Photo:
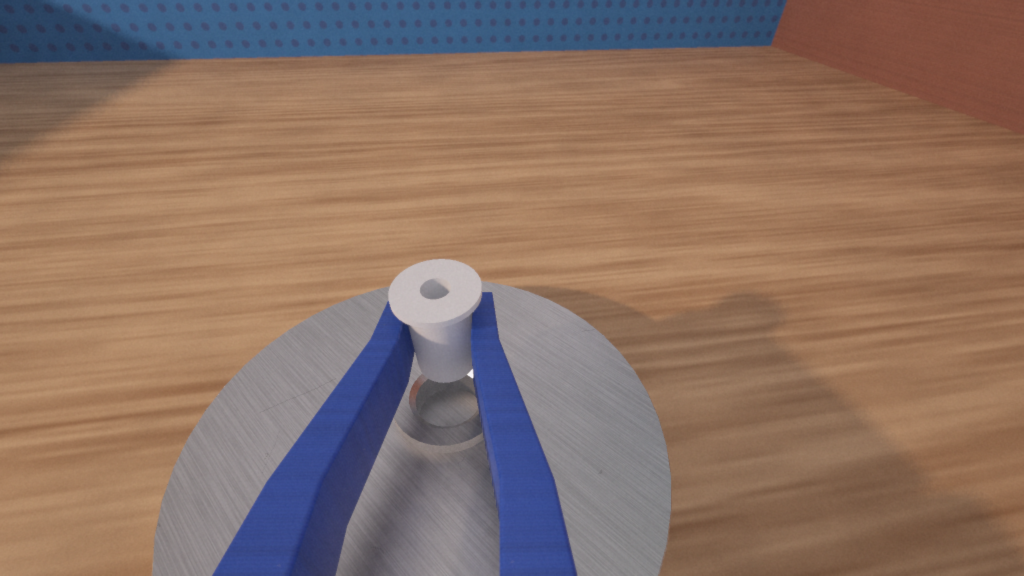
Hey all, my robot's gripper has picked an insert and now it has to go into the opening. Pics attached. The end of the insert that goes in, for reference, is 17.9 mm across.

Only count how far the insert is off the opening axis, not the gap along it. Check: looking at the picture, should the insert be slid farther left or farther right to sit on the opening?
Farther left

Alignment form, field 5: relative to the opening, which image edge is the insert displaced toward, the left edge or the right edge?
Right edge

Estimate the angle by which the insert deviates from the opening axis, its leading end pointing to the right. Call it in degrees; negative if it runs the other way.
+2

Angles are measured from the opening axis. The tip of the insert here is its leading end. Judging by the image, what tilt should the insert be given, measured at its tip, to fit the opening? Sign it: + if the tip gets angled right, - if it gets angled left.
-2°

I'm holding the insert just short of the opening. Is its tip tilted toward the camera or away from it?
Away from the camera.

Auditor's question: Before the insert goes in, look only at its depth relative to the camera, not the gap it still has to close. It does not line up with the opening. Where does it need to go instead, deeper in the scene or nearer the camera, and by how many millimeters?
Nearer the camera, 5.1 mm

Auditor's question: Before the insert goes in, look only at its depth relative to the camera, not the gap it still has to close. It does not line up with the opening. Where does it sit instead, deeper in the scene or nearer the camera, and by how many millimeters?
Deeper in the scene, 5.1 mm

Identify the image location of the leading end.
(447,358)

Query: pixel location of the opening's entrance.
(448,393)

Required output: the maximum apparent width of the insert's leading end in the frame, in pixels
59 px

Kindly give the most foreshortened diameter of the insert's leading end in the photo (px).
46 px

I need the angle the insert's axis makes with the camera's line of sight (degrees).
38 deg

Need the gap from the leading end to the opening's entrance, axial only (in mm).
10.9 mm

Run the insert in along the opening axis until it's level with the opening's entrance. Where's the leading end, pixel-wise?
(450,380)
